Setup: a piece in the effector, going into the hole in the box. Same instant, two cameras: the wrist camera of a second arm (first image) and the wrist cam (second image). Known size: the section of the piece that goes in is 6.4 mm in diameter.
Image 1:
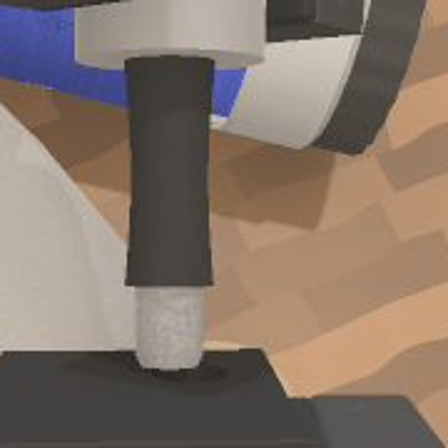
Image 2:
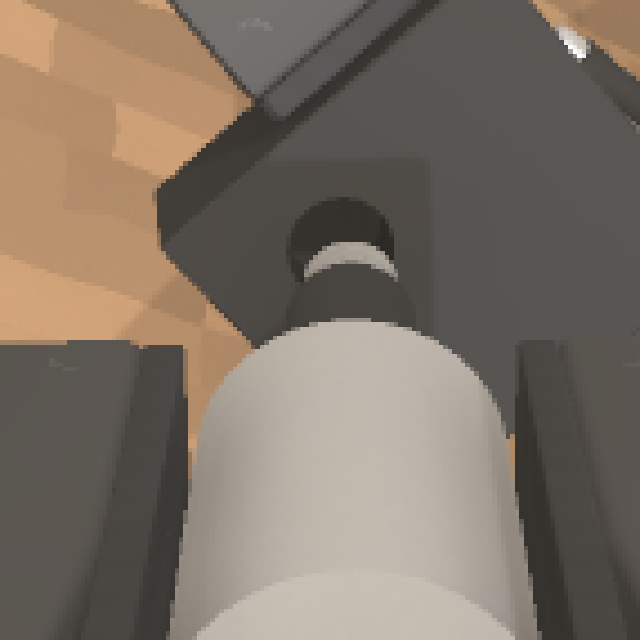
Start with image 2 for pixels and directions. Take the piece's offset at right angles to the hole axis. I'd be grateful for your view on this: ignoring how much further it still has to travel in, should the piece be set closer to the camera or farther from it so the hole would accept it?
closer
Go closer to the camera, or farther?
Closer.
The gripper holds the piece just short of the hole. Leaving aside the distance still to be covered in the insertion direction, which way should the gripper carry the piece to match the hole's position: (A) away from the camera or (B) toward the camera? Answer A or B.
B
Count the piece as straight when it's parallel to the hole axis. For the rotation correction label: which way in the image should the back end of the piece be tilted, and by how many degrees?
Right, 7°
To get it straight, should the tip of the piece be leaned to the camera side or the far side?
Lean it 2° to the far side.
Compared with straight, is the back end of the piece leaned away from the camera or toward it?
Away from the camera
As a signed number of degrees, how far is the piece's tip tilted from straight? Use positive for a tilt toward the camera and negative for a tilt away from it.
+2°
